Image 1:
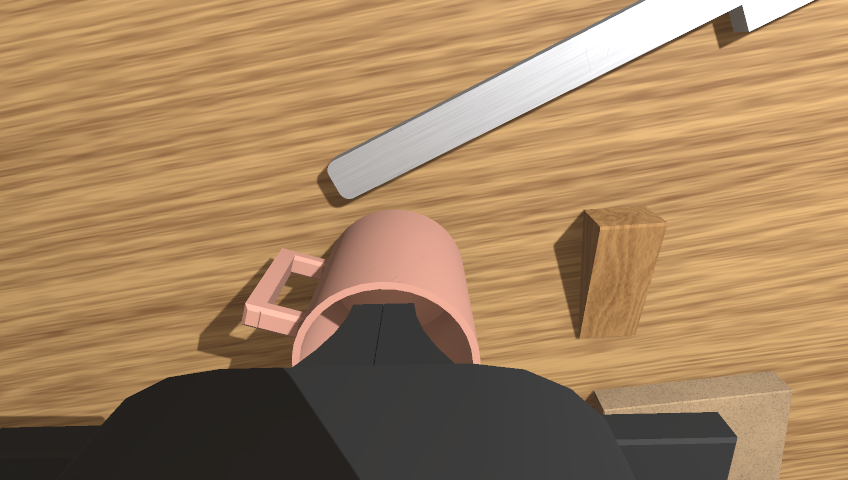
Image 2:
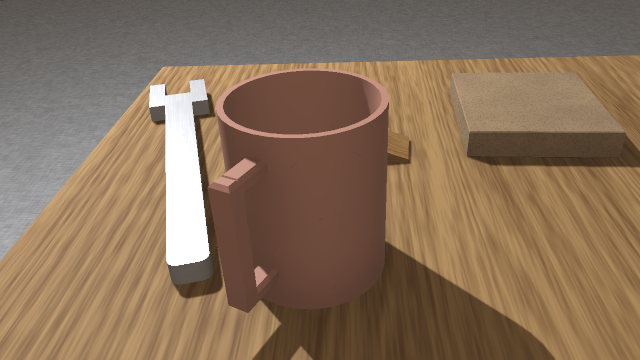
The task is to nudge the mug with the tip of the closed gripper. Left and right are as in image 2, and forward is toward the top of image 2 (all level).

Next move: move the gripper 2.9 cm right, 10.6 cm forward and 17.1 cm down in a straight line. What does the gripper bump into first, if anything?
Nothing
